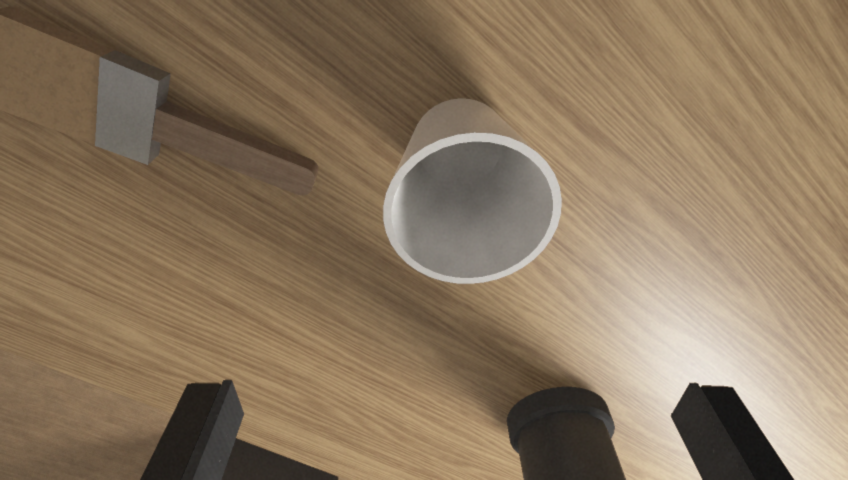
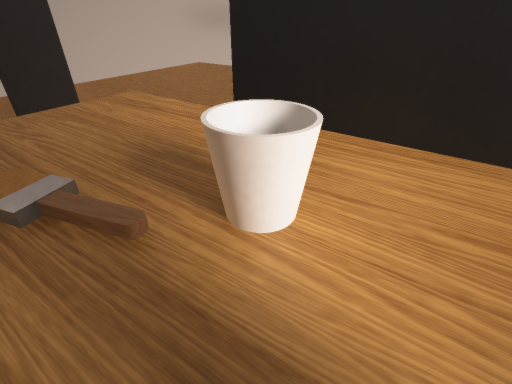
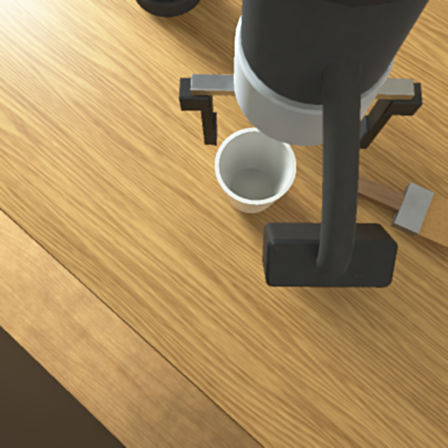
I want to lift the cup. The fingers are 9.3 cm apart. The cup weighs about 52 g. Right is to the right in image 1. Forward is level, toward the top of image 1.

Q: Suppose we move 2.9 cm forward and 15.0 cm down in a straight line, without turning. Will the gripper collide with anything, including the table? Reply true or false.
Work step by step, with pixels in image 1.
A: Path of the gripper's tip: [460, 397] to [438, 64]
Height above the table: 17.7 cm to 2.7 cm
Nothing is in the way.
Answer: false
